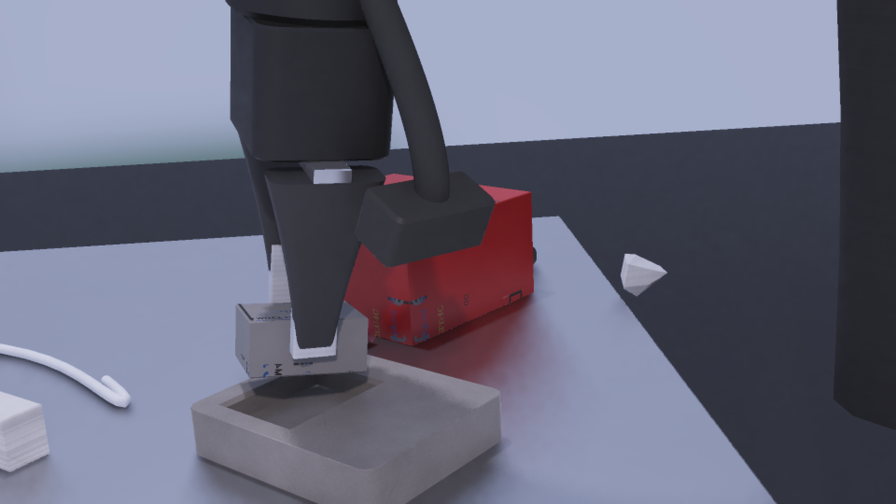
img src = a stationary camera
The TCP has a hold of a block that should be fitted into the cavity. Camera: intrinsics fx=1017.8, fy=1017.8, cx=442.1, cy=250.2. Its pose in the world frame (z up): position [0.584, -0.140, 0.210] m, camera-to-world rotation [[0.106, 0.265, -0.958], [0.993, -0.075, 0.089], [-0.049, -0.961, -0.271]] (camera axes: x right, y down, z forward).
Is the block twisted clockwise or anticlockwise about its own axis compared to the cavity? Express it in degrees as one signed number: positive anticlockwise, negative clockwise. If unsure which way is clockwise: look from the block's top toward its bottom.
-31
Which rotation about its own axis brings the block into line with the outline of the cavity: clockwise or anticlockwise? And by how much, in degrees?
31° anticlockwise
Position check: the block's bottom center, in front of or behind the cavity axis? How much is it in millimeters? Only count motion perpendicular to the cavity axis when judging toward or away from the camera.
7.3 mm behind
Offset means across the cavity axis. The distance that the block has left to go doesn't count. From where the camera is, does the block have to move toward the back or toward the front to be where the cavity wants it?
front
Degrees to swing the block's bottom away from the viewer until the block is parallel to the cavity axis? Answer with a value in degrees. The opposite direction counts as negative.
7
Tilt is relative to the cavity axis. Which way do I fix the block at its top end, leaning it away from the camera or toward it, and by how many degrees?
Toward the camera, 7°
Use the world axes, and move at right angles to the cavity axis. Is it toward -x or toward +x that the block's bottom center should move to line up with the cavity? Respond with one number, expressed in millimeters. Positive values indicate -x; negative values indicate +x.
-7.3
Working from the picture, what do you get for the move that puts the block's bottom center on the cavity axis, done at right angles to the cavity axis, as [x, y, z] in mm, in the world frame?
[7.3, 0.7, 0.0]
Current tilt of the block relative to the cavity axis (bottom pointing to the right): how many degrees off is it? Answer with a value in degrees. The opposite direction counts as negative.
-6
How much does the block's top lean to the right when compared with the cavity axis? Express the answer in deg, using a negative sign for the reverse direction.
6
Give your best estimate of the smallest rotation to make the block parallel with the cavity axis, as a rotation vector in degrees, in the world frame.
[6, 7, 0]
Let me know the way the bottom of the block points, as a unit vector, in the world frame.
[0.12, -0.10, -0.99]
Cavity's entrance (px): (302, 392)
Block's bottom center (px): (299, 364)
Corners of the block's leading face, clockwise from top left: (236, 357), (343, 351), (364, 372), (250, 378)
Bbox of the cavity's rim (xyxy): [224, 363, 378, 426]
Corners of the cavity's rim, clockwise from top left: (224, 404), (314, 363), (378, 382), (289, 426)
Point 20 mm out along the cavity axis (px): (299, 352)
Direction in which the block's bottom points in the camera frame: [-0.04, 0.99, 0.14]
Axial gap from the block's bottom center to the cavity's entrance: 11.2 mm
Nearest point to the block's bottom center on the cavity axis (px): (300, 370)
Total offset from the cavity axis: 7.3 mm
